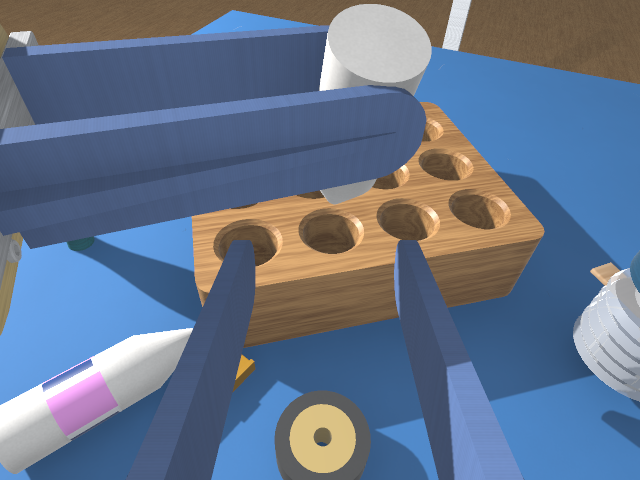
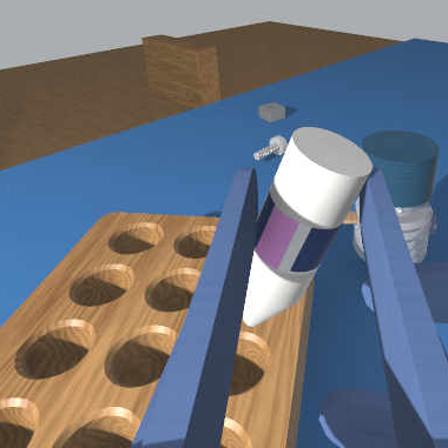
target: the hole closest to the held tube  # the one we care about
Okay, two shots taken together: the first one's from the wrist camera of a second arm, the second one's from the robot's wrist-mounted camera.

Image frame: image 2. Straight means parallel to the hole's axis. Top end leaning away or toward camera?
toward

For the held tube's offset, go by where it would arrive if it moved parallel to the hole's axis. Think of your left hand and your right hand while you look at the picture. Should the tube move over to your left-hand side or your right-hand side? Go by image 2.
It should move over to the left-hand side.

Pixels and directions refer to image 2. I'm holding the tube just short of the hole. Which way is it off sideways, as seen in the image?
Right.

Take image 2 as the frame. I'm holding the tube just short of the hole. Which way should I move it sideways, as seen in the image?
Left.

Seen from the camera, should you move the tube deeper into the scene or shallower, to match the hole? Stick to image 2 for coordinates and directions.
Deeper

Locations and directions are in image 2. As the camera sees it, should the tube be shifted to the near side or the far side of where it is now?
the far side

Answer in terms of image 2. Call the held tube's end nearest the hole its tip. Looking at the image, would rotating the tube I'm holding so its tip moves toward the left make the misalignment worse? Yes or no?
Yes

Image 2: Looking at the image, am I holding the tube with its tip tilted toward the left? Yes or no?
Yes
